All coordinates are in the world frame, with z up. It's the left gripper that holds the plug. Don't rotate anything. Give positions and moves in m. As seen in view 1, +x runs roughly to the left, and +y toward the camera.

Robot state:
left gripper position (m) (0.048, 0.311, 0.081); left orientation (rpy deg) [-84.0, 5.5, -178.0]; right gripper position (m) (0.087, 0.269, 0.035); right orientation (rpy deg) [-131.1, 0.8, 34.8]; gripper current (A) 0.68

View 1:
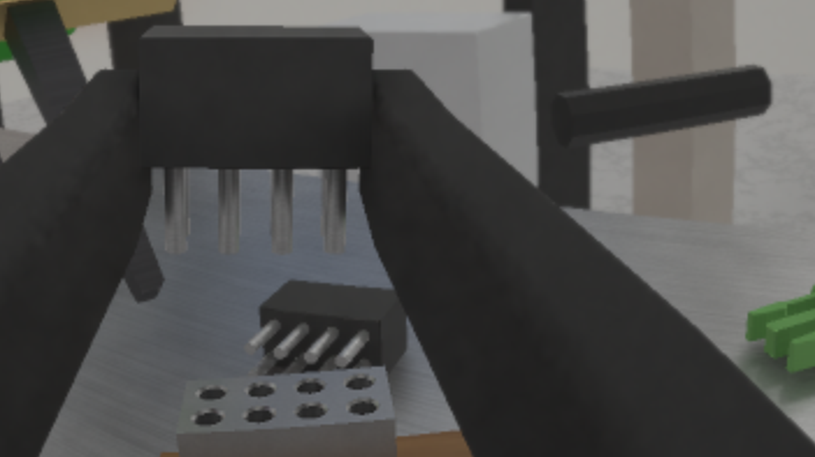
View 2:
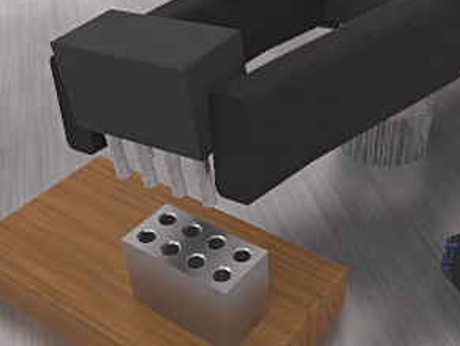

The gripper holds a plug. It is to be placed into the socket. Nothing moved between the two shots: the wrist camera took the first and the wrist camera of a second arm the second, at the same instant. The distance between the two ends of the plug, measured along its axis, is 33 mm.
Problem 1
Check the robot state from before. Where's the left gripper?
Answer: (0.048, 0.311, 0.081)
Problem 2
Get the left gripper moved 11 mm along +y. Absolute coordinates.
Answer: (0.048, 0.322, 0.081)
